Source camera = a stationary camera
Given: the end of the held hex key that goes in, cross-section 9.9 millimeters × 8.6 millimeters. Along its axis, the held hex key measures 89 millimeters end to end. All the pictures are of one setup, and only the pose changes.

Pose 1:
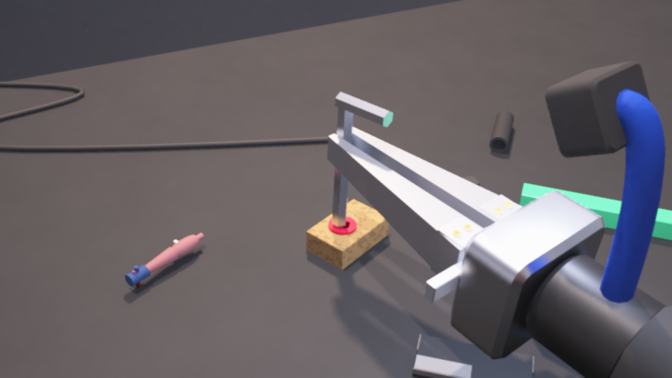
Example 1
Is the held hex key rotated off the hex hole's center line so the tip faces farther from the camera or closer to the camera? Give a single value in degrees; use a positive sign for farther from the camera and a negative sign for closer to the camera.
-2

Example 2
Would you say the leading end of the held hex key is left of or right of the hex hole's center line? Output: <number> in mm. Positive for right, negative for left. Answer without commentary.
-2.2

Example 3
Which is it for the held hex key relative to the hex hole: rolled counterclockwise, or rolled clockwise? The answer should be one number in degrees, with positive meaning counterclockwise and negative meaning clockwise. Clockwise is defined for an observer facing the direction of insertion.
0

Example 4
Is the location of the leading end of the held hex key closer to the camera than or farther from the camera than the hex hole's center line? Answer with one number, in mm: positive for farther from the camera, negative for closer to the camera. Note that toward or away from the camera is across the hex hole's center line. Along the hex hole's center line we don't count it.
-1.2

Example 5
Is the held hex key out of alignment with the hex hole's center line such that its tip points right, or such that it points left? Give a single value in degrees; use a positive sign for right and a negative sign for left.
-2
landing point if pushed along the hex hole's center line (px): (339, 225)

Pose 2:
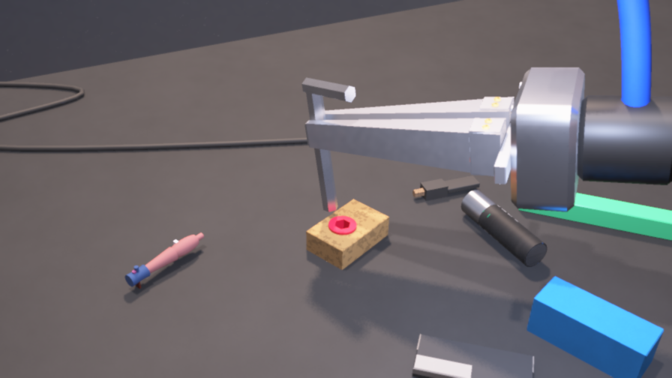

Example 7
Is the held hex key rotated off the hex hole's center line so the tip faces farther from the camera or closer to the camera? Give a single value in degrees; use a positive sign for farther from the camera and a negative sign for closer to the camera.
-7

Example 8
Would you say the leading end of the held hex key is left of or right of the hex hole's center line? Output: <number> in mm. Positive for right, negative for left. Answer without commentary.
-7.8

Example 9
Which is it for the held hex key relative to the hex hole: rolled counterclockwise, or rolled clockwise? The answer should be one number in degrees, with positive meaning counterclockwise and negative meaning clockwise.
-2

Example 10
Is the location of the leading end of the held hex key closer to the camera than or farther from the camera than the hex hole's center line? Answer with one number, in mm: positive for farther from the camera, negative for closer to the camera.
13.3

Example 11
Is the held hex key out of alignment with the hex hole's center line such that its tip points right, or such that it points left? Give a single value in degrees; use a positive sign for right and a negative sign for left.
8
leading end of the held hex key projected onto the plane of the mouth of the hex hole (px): (330, 211)

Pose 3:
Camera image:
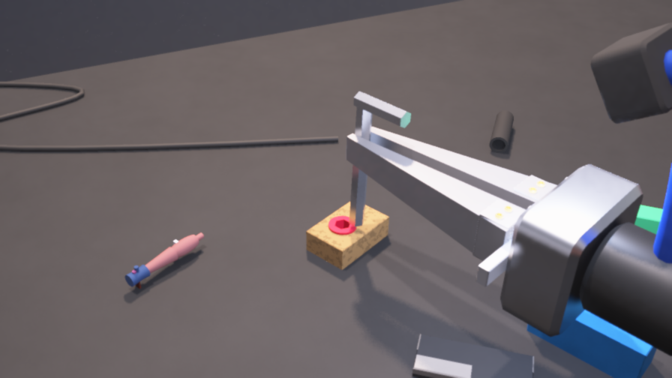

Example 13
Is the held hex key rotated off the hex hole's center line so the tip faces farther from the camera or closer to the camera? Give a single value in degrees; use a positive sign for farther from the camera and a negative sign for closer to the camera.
-2

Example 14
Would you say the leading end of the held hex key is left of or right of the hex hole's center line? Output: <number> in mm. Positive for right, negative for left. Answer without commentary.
8.7

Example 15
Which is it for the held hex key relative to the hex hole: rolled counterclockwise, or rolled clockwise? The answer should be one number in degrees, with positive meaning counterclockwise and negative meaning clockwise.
-3

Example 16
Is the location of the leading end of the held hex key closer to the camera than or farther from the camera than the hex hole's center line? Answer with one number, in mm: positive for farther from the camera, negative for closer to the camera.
-2.5

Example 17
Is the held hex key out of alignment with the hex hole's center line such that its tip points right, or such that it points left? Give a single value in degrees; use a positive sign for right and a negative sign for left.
-1
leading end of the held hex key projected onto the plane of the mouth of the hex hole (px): (356, 227)

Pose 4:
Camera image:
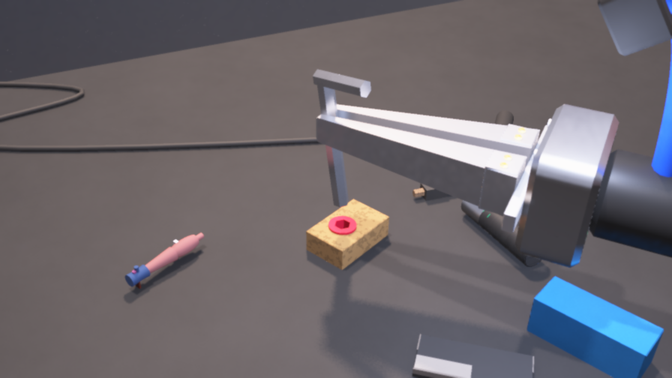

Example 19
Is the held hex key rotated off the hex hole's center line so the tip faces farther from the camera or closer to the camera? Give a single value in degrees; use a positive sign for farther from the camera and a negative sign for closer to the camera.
-2

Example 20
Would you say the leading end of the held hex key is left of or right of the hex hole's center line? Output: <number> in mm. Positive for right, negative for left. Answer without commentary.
-1.1

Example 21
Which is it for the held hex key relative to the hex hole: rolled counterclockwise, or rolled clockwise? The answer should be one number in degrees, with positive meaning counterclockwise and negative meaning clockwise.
0

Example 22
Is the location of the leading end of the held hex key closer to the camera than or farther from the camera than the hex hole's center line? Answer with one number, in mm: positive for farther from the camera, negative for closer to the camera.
-1.2

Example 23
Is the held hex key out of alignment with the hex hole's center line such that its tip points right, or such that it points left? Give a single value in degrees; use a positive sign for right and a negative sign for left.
8
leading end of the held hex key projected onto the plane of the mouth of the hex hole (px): (340, 225)

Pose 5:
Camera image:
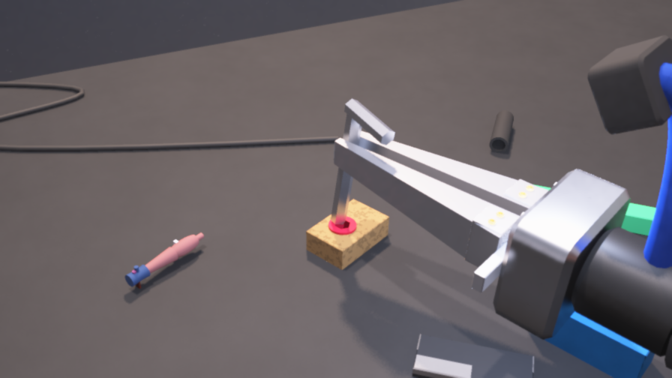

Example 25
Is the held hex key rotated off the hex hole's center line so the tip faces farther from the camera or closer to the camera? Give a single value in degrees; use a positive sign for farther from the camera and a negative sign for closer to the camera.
5

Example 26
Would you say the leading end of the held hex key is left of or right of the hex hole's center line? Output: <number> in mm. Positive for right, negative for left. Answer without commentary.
-2.8

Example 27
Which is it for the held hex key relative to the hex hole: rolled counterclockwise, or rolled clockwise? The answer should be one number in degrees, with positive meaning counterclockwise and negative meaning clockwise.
-14

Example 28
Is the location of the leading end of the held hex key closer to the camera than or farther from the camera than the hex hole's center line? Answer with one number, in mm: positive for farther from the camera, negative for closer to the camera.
2.9

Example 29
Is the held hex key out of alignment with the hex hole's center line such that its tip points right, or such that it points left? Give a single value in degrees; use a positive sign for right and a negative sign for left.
-6
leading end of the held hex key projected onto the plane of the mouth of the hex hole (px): (338, 221)

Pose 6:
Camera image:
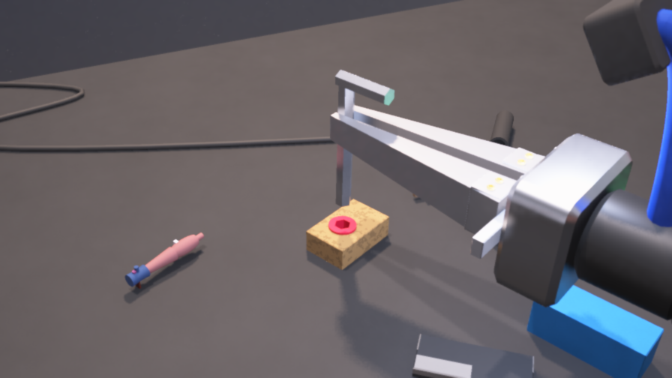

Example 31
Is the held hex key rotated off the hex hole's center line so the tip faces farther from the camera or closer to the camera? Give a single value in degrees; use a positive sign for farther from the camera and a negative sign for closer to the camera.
0

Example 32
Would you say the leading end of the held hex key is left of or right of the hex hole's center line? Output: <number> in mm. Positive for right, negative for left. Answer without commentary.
0.0

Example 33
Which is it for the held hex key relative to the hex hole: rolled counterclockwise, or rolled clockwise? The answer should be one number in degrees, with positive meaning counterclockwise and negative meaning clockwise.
0

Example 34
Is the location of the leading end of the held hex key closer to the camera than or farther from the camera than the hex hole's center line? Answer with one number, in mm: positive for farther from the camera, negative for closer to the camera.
0.0

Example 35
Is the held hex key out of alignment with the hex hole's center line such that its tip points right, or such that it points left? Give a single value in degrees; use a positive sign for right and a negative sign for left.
0
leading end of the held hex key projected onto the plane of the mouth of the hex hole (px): (342, 224)

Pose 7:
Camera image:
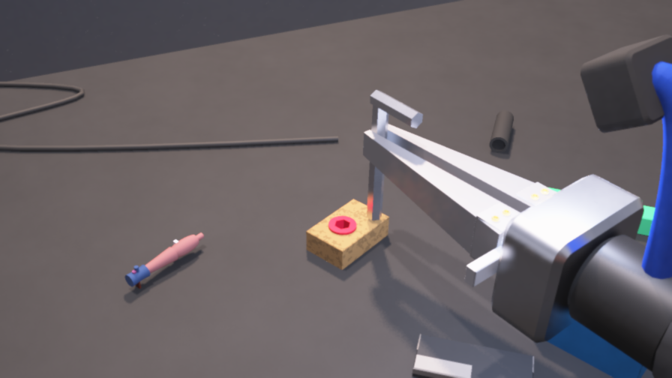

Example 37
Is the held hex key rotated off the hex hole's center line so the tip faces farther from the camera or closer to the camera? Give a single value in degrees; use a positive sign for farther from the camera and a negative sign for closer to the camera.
0

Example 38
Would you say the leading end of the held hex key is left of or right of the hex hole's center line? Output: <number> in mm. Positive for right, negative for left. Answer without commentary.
19.9

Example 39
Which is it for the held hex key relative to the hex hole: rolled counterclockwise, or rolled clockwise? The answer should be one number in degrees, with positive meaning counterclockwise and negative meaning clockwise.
-11

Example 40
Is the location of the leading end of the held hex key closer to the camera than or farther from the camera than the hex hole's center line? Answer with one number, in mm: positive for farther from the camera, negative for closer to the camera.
9.1

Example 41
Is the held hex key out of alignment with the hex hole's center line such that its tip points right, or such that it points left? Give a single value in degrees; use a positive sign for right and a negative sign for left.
0
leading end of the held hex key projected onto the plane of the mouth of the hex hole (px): (374, 217)

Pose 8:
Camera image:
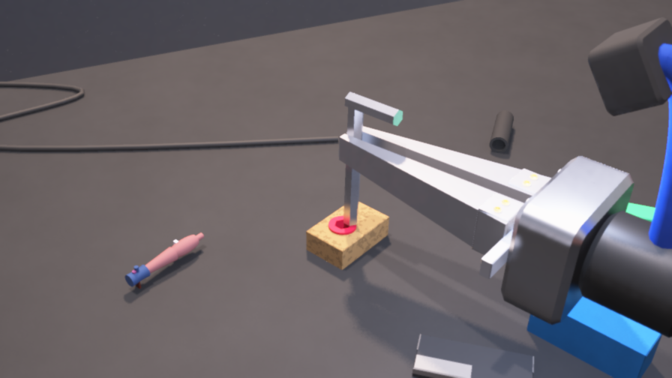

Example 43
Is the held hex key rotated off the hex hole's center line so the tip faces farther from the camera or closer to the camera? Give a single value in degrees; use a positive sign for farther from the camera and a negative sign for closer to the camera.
-2

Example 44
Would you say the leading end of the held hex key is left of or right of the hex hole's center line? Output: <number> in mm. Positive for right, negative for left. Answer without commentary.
5.0

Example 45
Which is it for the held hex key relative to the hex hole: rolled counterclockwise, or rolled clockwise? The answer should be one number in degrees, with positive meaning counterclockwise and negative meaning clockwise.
1

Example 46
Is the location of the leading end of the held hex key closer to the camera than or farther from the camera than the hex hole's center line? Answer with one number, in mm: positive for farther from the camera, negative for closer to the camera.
1.6

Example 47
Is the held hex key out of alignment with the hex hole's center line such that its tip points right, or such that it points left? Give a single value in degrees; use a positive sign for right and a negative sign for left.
0
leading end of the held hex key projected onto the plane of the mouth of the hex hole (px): (350, 223)
